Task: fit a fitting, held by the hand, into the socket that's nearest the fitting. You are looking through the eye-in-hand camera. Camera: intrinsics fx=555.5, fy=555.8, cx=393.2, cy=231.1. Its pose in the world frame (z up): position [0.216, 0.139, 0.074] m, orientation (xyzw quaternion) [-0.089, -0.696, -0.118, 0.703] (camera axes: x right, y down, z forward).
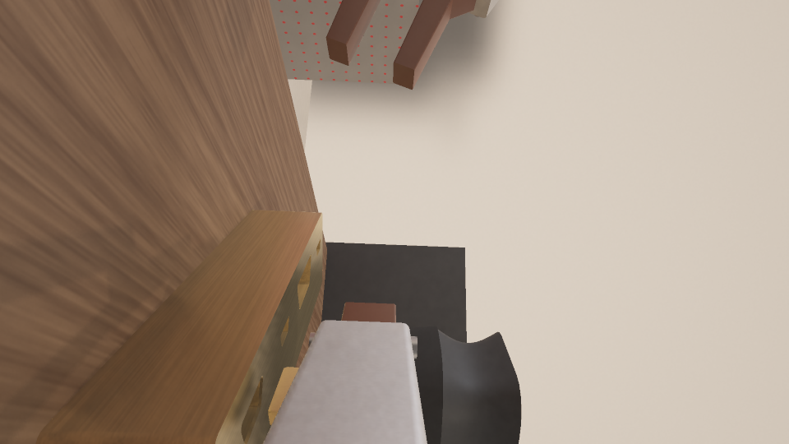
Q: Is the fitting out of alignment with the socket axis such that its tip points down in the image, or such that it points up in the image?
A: up
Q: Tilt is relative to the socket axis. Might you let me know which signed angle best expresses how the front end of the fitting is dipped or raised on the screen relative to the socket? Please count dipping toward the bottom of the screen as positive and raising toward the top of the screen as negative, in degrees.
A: -1.9°
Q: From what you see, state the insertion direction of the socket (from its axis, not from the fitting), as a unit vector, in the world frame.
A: [0.00, 0.00, -1.00]
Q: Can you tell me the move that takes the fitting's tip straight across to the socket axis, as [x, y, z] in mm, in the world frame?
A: [6.8, 0.3, 0.0]
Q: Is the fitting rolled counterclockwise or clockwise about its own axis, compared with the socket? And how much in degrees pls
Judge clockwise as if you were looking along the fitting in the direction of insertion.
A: 0.0°
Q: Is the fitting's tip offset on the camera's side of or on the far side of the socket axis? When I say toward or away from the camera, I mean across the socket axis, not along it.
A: far side
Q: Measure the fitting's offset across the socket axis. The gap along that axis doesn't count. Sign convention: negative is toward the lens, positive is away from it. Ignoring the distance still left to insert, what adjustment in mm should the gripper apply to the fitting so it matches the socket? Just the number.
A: -5
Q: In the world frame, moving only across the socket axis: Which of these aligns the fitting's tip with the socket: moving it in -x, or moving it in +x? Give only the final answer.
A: +x
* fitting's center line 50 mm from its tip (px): (445, 409)
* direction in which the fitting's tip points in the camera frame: [-1.00, -0.07, -0.02]
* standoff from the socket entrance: 5 mm
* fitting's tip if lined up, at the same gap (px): (271, 412)
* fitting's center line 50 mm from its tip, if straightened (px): (446, 404)
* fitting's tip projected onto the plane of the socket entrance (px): (258, 397)
